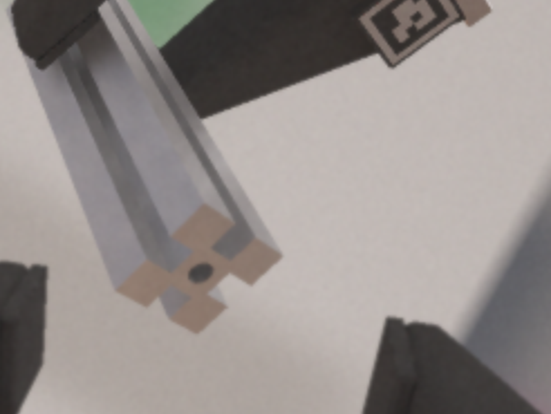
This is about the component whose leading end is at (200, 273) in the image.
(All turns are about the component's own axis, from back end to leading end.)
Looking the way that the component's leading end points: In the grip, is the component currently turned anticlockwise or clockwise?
clockwise

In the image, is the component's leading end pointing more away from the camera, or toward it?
toward
